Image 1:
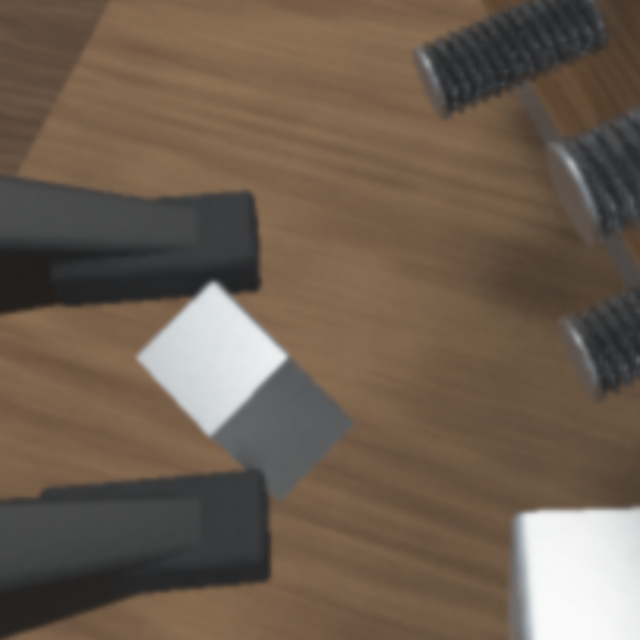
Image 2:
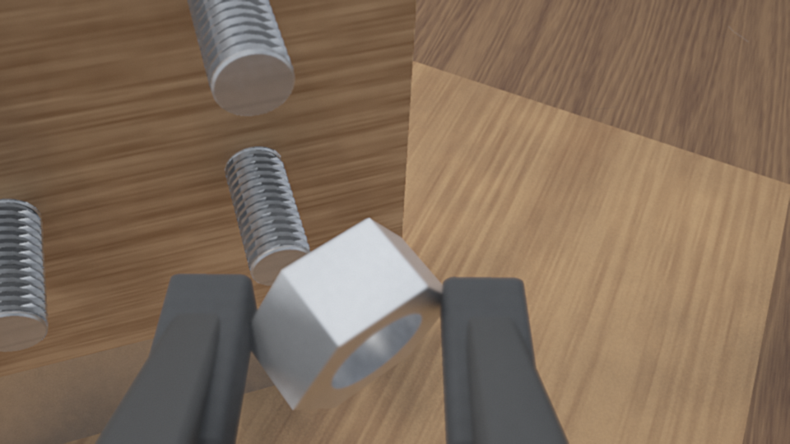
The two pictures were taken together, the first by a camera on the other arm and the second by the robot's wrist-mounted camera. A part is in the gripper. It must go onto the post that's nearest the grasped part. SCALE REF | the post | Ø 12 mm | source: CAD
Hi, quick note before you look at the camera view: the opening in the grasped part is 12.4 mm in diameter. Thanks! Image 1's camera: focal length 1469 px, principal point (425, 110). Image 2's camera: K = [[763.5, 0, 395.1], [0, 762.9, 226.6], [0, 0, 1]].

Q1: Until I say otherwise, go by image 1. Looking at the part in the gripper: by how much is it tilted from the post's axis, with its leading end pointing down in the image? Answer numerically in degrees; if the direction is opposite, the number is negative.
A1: -21

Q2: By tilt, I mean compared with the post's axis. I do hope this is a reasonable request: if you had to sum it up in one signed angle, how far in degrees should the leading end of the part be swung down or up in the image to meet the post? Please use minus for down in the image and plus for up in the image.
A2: -21°

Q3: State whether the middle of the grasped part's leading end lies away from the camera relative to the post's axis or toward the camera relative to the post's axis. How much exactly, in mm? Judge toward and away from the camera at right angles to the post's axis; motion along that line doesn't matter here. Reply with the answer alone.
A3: Away, 1.3 mm

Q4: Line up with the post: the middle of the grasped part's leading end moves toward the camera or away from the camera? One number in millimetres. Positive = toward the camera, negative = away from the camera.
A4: 1.3

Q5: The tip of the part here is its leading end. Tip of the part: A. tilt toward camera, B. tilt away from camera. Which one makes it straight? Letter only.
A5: A

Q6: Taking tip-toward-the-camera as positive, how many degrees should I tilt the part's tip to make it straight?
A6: 2 degrees

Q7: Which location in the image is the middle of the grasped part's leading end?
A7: (281, 348)

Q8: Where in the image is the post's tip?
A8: (570, 196)

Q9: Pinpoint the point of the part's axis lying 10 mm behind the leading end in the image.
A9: (208, 422)

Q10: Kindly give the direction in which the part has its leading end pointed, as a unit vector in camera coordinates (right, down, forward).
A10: [0.69, -0.69, 0.19]

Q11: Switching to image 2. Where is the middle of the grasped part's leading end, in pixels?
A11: (324, 283)

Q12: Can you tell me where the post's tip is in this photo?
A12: (254, 85)

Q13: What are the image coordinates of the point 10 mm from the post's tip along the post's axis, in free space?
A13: (269, 136)

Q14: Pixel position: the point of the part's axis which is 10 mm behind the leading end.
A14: (376, 350)

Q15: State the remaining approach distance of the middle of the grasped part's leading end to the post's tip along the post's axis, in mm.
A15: 32.8 mm

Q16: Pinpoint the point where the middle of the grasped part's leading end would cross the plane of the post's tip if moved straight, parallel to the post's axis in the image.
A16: (264, 95)

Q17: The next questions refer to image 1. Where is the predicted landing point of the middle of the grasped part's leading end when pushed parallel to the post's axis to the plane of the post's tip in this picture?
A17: (575, 215)

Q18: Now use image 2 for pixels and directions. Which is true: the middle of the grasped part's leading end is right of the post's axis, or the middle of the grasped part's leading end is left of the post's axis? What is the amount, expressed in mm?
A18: Right, 0.9 mm
